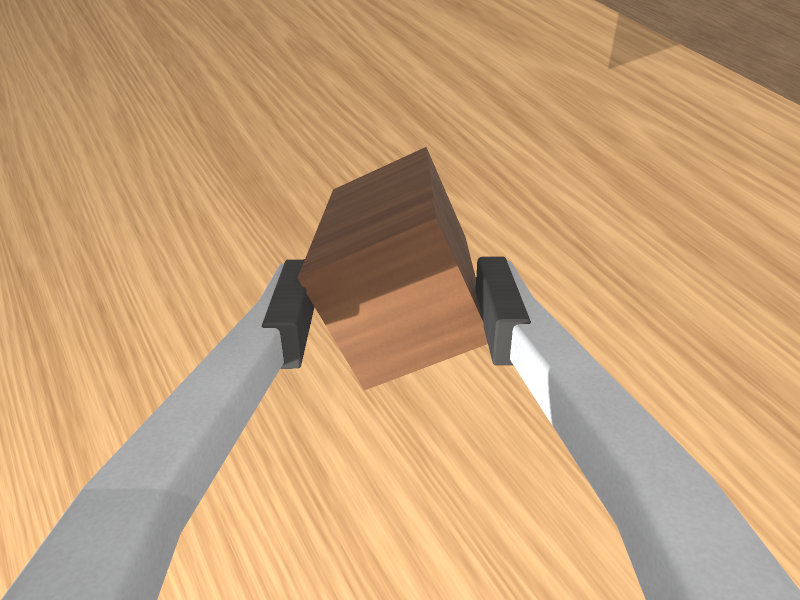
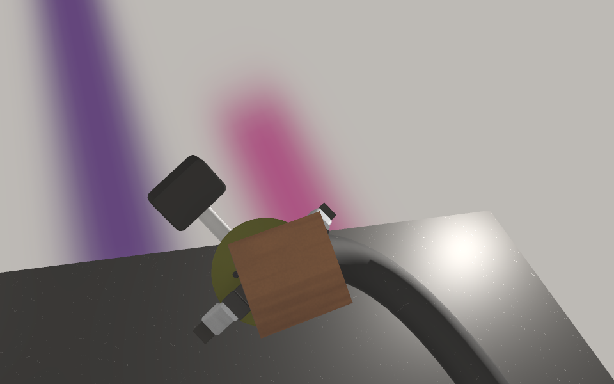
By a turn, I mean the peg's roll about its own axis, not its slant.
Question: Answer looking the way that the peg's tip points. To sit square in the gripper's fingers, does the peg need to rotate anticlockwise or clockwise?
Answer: Clockwise

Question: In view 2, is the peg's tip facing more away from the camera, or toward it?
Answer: Toward

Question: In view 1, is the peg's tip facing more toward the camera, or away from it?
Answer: Away
